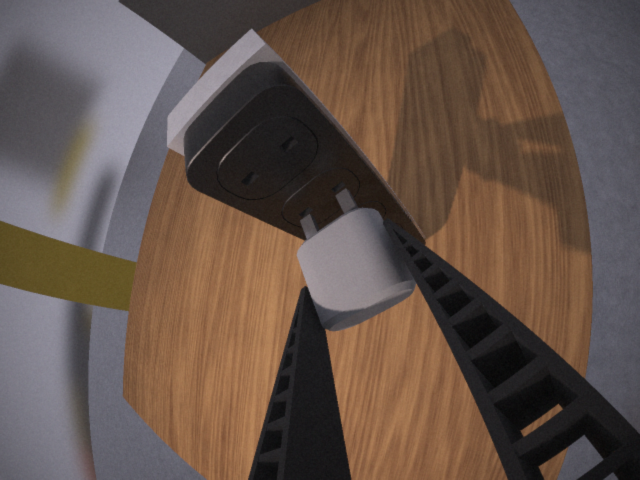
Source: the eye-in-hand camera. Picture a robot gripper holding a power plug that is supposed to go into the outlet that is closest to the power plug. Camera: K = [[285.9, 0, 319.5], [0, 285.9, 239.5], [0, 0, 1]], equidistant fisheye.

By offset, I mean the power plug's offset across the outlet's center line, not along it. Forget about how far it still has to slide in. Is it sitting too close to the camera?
Yes
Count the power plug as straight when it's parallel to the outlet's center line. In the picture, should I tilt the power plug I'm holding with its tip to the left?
Yes
